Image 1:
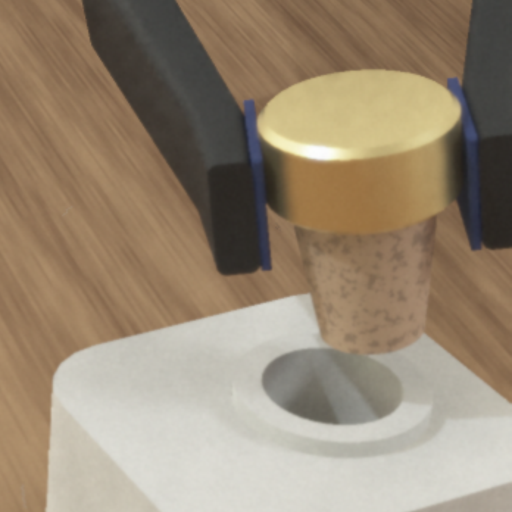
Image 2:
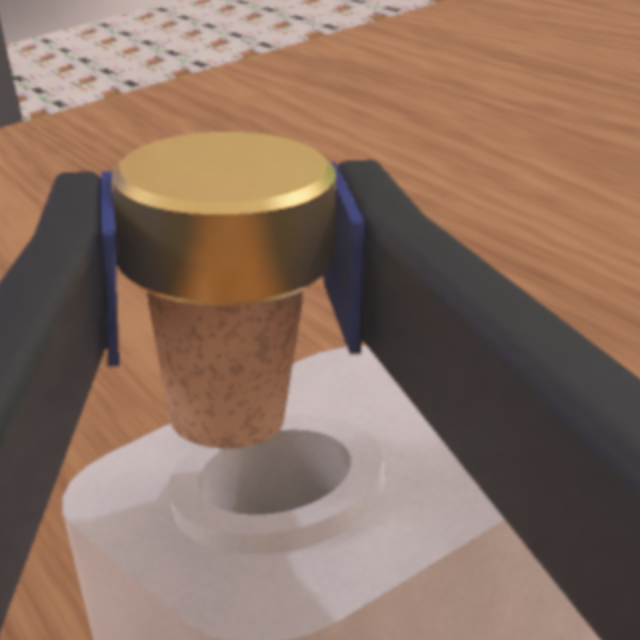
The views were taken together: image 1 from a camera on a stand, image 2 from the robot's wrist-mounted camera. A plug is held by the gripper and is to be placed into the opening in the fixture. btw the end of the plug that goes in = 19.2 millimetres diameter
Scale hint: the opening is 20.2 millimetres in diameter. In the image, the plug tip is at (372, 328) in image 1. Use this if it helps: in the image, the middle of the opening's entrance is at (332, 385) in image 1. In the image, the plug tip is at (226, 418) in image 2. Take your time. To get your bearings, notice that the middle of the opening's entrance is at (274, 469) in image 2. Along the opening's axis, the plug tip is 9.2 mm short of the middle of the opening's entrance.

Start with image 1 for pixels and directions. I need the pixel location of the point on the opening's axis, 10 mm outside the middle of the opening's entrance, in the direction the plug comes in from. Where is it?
(339, 326)
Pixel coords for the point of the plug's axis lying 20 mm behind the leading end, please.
(363, 203)
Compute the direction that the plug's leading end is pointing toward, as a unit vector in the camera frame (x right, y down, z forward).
[0.15, 0.87, 0.46]
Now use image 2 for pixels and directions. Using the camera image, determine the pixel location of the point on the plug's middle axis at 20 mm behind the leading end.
(224, 274)
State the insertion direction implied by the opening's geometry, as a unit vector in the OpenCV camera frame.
[0.18, 0.95, 0.26]
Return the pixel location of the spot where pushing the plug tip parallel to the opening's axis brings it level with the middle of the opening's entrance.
(239, 481)
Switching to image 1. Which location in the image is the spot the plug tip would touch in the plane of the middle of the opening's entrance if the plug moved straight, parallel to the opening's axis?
(364, 382)
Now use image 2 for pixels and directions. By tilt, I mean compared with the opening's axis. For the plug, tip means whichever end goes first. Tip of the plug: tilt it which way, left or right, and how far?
9° to the right
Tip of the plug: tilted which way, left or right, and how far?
9° to the left
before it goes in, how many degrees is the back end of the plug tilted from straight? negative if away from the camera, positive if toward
+2°
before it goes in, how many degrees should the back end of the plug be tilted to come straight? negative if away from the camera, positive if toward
-2°
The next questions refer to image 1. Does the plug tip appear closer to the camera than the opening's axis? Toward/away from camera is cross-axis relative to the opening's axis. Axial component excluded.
no
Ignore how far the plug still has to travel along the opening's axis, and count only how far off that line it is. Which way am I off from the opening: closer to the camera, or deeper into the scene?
Deeper into the scene.
